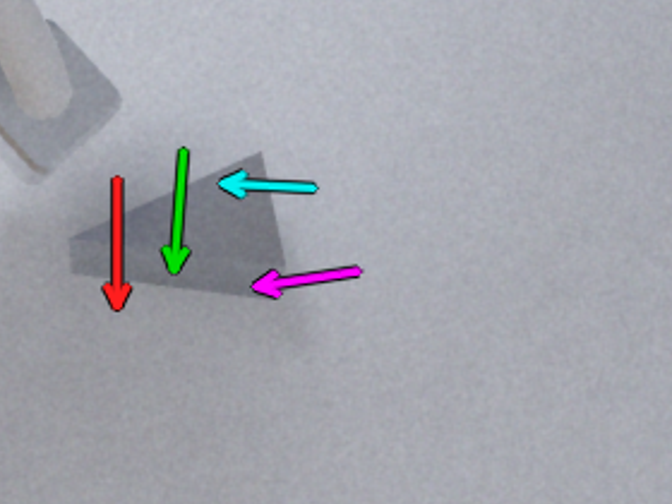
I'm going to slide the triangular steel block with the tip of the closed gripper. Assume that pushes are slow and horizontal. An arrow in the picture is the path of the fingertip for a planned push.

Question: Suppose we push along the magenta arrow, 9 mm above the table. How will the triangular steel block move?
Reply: It slides, and turns clockwise by about 30° (seen from above).
